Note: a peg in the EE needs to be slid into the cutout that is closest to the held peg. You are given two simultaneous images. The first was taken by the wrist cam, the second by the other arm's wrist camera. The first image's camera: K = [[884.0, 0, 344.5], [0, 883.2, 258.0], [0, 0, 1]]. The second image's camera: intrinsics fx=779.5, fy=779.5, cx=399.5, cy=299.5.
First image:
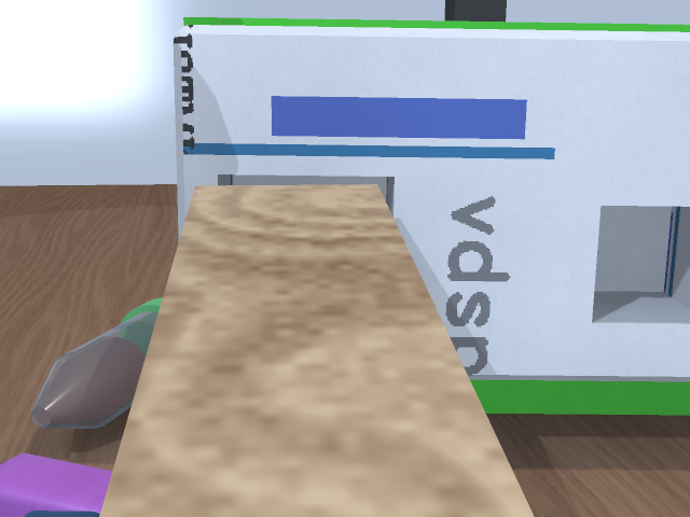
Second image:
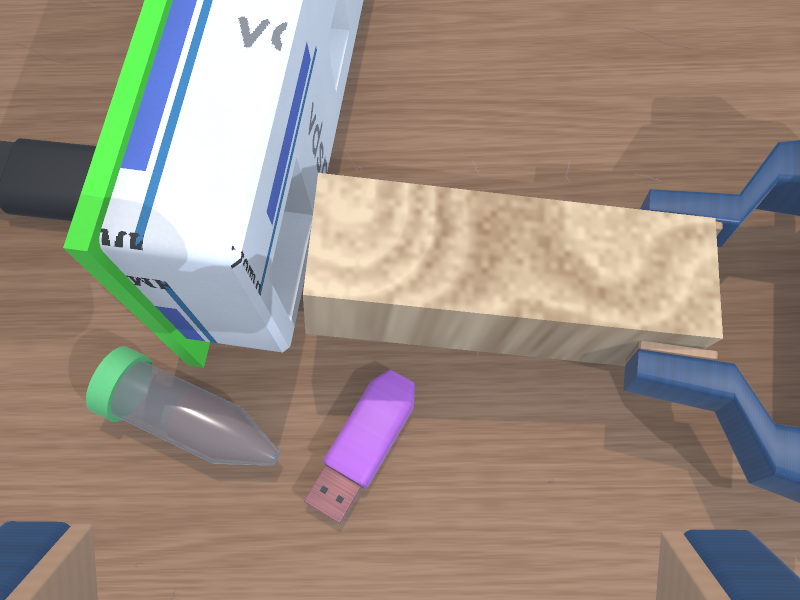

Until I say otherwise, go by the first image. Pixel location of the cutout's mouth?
(305, 261)
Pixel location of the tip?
(287, 270)
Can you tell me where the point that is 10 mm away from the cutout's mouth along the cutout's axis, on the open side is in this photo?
(304, 273)
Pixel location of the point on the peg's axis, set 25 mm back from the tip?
(291, 324)
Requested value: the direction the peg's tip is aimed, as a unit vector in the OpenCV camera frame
[-0.09, -0.33, 0.94]
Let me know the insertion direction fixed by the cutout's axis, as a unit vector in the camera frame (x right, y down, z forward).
[-0.01, -0.22, 0.98]
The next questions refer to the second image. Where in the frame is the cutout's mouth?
(293, 243)
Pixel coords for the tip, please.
(311, 257)
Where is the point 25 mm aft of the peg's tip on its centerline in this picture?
(404, 267)
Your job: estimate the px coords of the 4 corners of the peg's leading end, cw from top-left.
(318, 172), (318, 226), (305, 333), (302, 294)
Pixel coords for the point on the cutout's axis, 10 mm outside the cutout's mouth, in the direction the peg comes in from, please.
(330, 247)
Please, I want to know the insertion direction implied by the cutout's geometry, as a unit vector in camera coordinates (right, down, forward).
[-0.99, -0.13, 0.08]
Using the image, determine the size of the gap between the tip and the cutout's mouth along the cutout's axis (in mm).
5.5
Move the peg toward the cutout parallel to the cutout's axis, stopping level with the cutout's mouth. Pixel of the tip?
(291, 254)
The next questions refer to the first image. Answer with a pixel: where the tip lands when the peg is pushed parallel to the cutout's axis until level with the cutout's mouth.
(289, 264)
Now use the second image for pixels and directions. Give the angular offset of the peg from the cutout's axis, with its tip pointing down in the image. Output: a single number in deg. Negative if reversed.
+1.4
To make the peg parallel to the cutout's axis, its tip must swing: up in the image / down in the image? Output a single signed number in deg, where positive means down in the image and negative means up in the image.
-1.4
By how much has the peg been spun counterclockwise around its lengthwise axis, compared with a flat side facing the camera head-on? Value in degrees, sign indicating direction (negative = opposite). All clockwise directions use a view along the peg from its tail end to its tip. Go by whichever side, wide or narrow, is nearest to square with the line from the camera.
-21.8
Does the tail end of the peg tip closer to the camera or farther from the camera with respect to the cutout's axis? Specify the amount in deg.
8.2° farther
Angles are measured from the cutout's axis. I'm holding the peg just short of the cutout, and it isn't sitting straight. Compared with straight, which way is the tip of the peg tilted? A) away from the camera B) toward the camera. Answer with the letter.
B
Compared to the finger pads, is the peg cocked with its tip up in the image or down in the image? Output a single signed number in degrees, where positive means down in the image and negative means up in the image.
+5.4
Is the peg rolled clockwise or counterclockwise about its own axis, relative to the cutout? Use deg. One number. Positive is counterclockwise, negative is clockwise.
+0.3
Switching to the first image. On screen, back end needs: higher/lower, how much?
Higher, 7.1°
